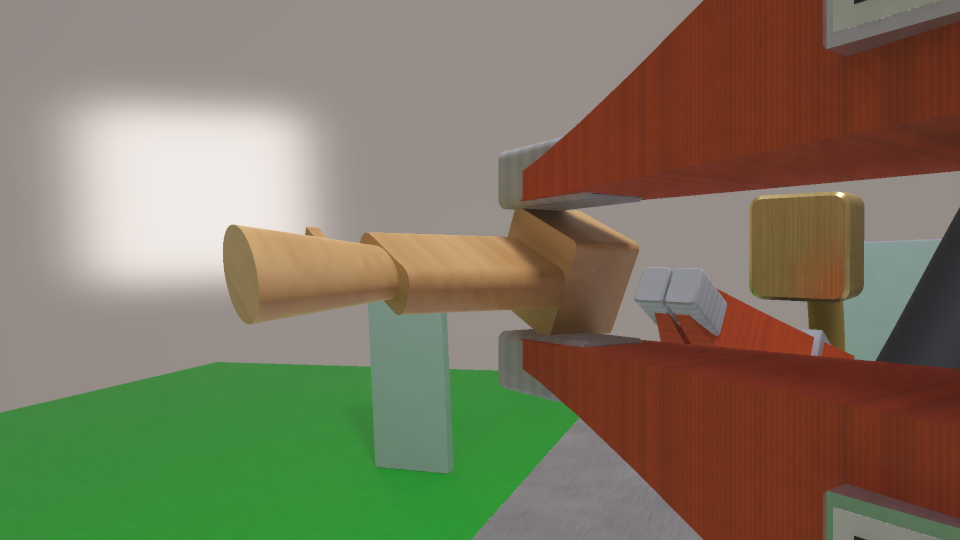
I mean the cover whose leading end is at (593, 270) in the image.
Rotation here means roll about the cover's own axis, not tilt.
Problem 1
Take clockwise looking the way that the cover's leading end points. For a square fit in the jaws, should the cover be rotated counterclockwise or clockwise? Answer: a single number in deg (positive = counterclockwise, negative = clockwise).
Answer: 25
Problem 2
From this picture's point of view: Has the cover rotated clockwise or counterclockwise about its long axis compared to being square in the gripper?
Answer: clockwise
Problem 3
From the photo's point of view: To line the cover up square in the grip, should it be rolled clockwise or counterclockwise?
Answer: counterclockwise
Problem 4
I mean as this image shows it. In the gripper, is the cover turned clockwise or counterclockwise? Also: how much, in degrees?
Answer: clockwise, 25°
